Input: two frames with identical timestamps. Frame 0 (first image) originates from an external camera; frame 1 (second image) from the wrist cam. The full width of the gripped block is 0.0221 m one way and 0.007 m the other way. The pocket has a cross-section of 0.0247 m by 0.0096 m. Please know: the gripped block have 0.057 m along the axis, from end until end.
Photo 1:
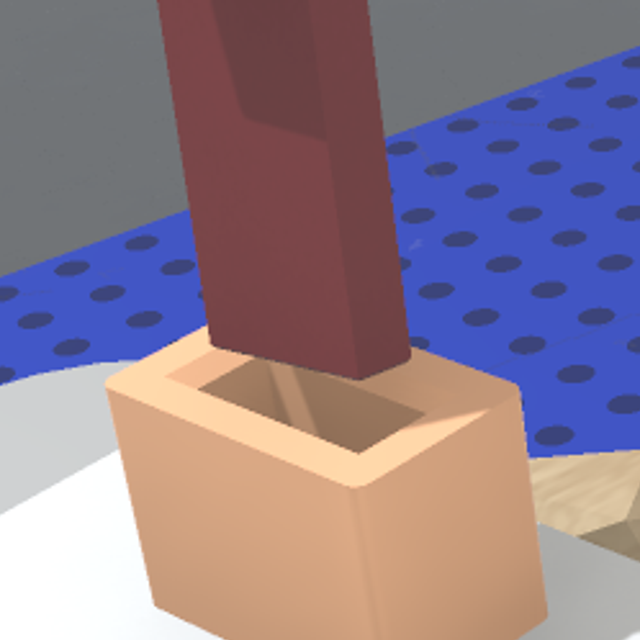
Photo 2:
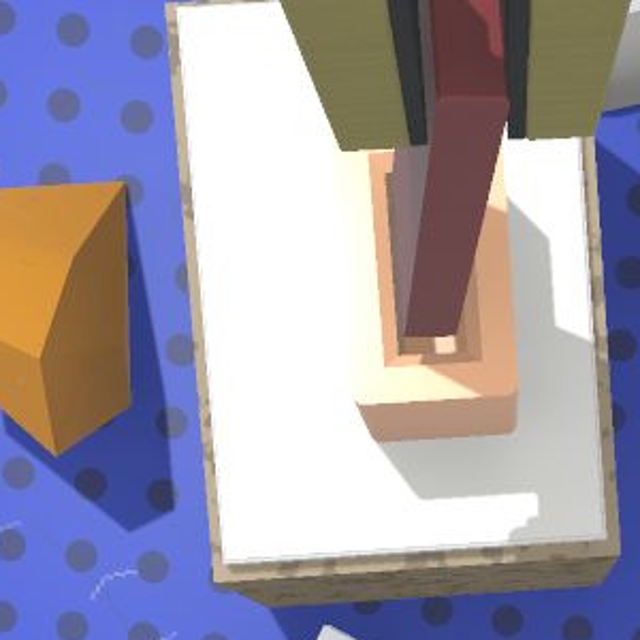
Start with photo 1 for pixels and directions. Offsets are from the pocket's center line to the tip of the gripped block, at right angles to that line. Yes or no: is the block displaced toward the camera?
Yes
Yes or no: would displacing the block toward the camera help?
No
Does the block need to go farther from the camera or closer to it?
Farther from the camera, by 1 mm.
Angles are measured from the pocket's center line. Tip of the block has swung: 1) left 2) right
1
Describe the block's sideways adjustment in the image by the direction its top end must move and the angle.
Left, 2°
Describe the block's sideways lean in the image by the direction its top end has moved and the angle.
Right, 2°
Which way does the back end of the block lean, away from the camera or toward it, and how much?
Away from the camera, 10 degrees.
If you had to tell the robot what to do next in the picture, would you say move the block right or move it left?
I'd say move it left.
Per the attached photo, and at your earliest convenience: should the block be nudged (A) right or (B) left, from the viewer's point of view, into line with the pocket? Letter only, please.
B
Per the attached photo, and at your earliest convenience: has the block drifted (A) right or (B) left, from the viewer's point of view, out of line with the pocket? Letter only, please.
A
